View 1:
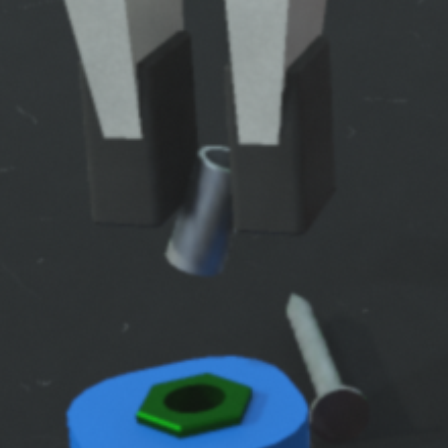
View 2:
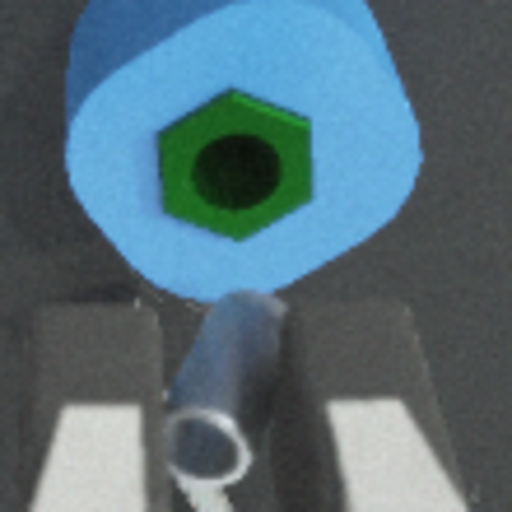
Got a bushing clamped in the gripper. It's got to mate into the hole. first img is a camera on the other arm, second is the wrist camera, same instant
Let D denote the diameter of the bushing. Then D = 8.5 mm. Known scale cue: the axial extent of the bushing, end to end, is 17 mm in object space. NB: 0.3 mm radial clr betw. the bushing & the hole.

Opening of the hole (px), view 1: [194, 398]
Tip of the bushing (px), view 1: [195, 260]
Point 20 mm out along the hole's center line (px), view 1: [185, 272]
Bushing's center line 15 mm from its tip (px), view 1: [224, 169]
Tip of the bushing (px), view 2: [253, 328]
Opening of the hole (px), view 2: [237, 172]
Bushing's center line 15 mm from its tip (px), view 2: [205, 437]
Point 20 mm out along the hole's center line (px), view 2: [256, 291]
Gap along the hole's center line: 20 mm
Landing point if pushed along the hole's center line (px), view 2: [234, 206]
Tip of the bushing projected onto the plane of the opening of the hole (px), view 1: [203, 385]
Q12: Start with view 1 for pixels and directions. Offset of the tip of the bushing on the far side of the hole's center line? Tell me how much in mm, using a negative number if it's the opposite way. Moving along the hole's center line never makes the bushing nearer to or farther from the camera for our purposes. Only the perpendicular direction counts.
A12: 4
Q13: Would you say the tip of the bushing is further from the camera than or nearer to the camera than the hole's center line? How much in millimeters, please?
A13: Further, 4 mm
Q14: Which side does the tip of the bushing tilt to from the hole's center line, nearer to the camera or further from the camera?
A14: Further
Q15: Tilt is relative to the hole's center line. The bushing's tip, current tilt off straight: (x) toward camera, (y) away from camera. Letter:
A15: y
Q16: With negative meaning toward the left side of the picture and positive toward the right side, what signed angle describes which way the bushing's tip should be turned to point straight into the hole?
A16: +19°
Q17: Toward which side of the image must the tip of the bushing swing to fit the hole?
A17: Right
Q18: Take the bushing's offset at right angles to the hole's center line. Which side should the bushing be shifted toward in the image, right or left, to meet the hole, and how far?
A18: Left, 1 mm
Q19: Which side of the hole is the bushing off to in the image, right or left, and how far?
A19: Right, 1 mm
